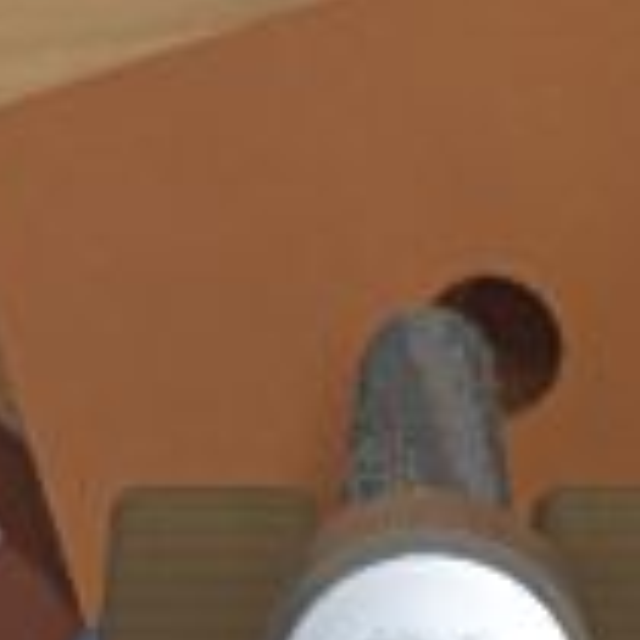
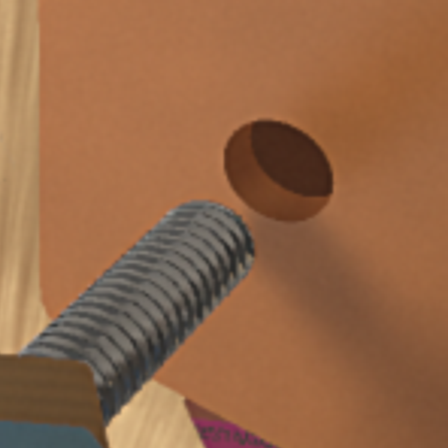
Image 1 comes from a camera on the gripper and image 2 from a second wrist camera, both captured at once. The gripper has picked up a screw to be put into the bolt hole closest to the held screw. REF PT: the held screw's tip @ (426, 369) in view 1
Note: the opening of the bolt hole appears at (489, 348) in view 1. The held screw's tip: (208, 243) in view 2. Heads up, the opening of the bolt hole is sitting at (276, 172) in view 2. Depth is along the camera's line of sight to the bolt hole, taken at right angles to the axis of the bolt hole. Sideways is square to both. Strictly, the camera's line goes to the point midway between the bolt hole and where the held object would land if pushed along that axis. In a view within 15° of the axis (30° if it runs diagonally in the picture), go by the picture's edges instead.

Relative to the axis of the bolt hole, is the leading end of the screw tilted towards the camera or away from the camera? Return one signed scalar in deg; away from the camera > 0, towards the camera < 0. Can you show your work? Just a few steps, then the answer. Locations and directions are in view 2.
Leading end at (208, 243)
20 mm back along its center line: (103, 347)
If it were straight, that would be at (77, 362)
The difference has a component of 24.9 px towards the camera
At about 6.24 px/mm, that's 24.9 / 6.24 = 4.0 mm
Its tail end leans asin(4.0 / 20) = 12° that way, so its leading end points away from the camera
Answer: 12
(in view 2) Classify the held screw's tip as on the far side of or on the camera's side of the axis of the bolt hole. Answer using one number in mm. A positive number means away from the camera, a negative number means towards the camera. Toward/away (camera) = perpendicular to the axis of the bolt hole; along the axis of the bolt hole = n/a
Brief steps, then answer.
View 2: leading end at (208, 243), bolt hole at (276, 172)
View 1: leading end at (426, 369), bolt hole at (489, 348)
Let g be the gap along the axis, d the offset away from view 2's camera, and s the offset downward in view 2
s ≈ 0.6 mm
In view 2 it looks 8.6 mm out along the axis: 0.7 g + 0.71 d = 8.6
In view 1 it looks -2.3 mm across the axis (right is positive): -0.86 d + 0.51 s = -2.3
Solving: g = 9.2 mm, d = 3.0 mm
Answer: 3.0
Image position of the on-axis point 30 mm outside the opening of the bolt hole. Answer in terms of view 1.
(412, 432)
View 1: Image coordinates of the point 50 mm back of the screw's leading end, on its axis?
(426, 628)
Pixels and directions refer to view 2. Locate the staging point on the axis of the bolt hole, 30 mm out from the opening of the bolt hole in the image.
(80, 350)
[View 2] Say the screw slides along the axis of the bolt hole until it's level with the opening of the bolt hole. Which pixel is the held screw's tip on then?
(262, 193)
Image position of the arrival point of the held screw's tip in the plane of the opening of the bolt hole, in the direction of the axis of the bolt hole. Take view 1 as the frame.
(448, 347)
